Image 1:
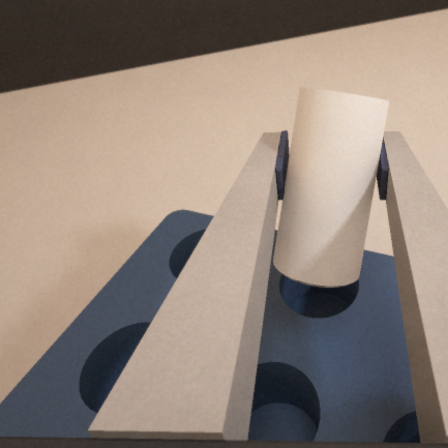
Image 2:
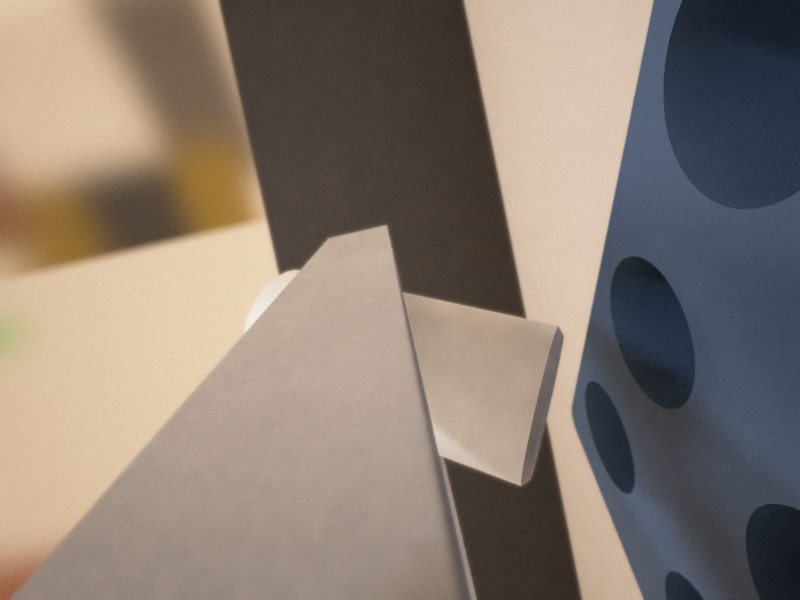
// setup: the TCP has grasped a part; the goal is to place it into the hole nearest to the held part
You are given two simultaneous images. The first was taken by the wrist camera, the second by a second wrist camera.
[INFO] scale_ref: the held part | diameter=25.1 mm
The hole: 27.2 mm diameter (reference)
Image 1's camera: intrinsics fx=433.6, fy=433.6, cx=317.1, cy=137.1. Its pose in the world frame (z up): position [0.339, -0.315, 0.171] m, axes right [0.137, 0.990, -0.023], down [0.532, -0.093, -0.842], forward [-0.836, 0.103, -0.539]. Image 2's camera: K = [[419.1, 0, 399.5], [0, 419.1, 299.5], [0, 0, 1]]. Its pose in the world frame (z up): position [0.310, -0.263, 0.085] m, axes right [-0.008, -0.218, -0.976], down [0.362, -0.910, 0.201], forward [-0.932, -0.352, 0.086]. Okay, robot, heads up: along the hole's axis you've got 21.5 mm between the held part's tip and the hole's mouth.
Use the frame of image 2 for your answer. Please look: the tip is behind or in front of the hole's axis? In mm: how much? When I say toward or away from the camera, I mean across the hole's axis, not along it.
In front, 9 mm
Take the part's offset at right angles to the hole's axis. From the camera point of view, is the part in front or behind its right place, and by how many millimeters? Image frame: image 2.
In front, 9 mm
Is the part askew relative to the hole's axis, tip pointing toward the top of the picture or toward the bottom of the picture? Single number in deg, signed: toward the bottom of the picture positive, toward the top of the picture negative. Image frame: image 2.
26.3
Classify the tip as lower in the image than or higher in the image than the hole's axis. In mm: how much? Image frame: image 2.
Lower, 9 mm
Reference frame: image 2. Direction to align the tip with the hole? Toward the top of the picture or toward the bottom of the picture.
Up
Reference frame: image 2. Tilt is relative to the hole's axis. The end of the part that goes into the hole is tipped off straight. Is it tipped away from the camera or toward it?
toward
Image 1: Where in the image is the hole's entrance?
(319, 282)
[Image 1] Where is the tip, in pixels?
(315, 270)
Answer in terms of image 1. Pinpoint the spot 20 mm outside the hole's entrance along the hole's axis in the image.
(317, 240)
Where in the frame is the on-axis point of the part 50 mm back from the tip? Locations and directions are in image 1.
(343, 97)
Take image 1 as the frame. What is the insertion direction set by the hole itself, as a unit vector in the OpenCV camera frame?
[0.02, 0.84, 0.54]
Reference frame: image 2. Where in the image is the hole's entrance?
(645, 331)
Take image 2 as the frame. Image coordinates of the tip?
(547, 405)
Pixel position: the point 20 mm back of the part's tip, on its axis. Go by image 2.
(429, 371)
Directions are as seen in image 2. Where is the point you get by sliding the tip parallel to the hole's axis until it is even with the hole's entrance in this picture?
(690, 380)
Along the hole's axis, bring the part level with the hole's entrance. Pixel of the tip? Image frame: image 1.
(317, 316)
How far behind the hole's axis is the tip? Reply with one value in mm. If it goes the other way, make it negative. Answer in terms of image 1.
-13
